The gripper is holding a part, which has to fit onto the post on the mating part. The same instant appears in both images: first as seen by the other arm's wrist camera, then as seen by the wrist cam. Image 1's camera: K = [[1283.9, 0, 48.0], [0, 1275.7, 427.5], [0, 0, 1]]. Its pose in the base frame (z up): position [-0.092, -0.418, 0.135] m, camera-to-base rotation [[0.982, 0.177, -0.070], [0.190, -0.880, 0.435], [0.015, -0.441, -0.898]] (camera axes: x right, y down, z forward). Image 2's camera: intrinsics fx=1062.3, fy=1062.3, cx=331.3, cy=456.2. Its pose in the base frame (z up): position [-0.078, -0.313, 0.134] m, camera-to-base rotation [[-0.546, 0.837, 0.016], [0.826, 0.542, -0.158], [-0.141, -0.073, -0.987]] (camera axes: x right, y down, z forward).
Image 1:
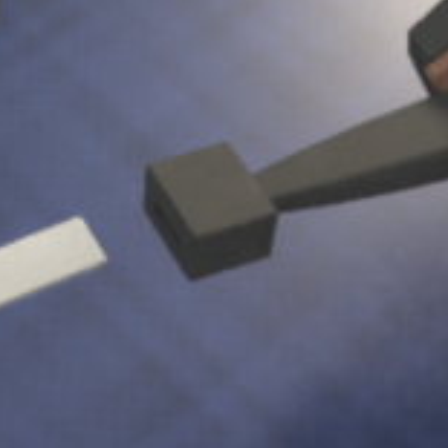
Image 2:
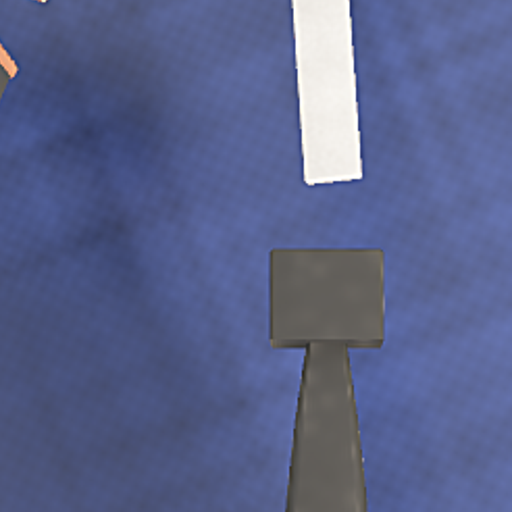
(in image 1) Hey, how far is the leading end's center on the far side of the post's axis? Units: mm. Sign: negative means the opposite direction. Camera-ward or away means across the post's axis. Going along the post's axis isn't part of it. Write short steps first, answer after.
Image 1: leading end at [166, 224], post at [93, 239]
Image 2: leading end at [326, 255], post at [333, 180]
Let g be the gap along the axis, d the offset away from image 1's camera, and s the offset downward in image 1
s ≈ 1.3 mm
In image 1 it looks 7.4 mm out along the axis: 0.96 g - 0.3 d = 7.4
In image 2 it looks -1.2 mm across the axis (right is positive): 0.6 d - 0.8 s = -1.2
Solving: g = 7.6 mm, d = -0.3 mm
Final answer: -0.3

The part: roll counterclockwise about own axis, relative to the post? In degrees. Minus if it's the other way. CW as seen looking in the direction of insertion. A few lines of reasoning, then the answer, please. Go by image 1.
Across its leading end, its midline runs from [142, 187] to [192, 262]
Matched to the post, that would run from [143, 181] to [191, 268]
So it's rolled about 9° clockwise
Final answer: -9

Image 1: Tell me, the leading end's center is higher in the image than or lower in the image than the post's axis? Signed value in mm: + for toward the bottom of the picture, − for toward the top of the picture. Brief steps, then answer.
Leading end at [166, 224], post at [93, 239]
Gap along the axis ≈ 7.6 mm
Pushed straight on, it lands at [99, 251]
Its miss has a component of 13.2 px toward the bottom of the picture
Scale that way ≈ 10.14 px/mm
Offset = 13.2 / 10.14 = 1.3 mm
Final answer: +1.3

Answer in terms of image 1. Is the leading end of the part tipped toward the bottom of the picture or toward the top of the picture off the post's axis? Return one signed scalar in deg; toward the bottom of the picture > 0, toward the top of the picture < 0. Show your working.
Leading end at [166, 224]
30 mm back along its center line: [425, 142]
If it were straight, that would be at [417, 121]
The difference has a component of 23.4 px toward the bottom of the picture
At about 9.54 px/mm, that's 23.4 / 9.54 = 2.5 mm
Its rear end leans asin(2.5 / 30) = 5° that way, so its leading end points toward the top of the picture
Final answer: -5
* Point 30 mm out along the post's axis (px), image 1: [350, 135]
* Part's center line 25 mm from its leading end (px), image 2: [326, 500]
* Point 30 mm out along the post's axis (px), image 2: [354, 472]
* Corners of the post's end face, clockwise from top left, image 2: [304, 182], [361, 175], [362, 178], [306, 185]
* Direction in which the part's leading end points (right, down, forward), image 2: [0.00, -1.00, 0.04]
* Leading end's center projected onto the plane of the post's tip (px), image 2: [321, 183]
